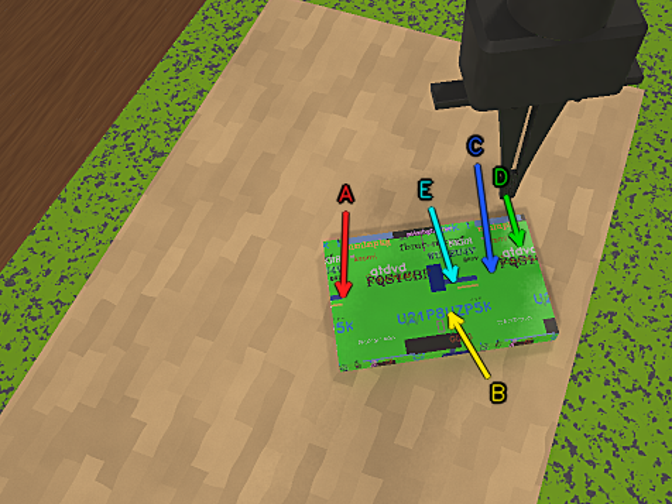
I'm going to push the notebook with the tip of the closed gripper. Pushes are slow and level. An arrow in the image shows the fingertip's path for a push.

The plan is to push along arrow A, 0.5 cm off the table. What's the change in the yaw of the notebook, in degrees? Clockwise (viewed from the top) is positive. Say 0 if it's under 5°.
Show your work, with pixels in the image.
The push goes from (345, 213) to (343, 295).
In the image, it goes mostly down.
The center of mass is at (436, 289).
The push's line passes left of the center of mass.
Pushing down, left of the center of mass, turns it counterclockwise.
Answer: -22
